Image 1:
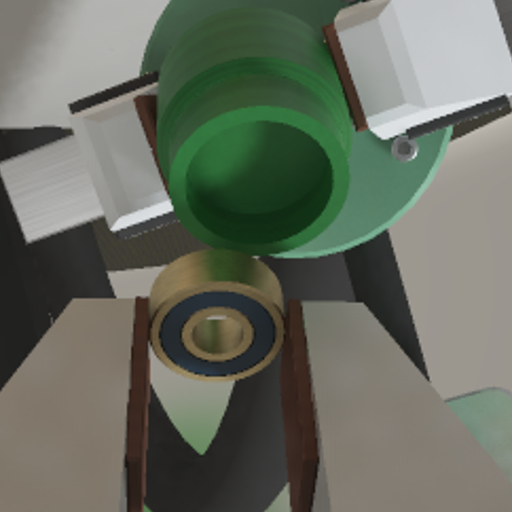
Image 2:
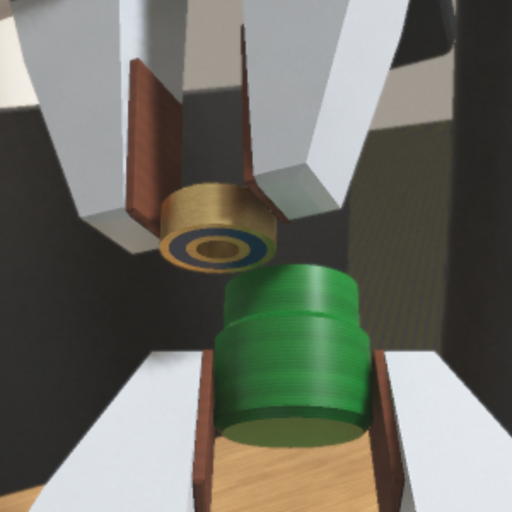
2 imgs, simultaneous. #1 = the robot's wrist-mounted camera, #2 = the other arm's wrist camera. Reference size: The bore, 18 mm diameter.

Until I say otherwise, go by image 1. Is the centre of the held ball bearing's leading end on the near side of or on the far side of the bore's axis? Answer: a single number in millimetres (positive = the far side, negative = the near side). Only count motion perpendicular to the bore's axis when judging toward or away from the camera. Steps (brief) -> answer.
Image 1: leading end at (215, 301), bore at (259, 185)
Image 2: leading end at (218, 249), bore at (291, 291)
Let g be the gap along the axis, d the offset away from image 1's camera, and s the offset to the right in image 1
s ≈ -6.6 mm
In image 1 it looks 14.2 mm out along the axis: 0.57 g + 0.82 d + 0.04 s = 14.2
In image 2 it looks 6.3 mm out along the axis: 0.93 g + 0.36 d + 0.1 s = 6.3
Solving: g = 0.9 mm, d = 17.0 mm
So: 17.0
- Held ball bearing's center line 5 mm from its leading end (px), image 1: (217, 327)
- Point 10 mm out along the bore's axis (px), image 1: (265, 235)
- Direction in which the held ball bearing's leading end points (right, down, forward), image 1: [-0.02, -0.64, 0.76]
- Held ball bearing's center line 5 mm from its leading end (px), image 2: (218, 219)
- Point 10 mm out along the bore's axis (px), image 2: (290, 236)
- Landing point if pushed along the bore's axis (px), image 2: (218, 254)
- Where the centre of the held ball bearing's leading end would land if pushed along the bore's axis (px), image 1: (215, 297)
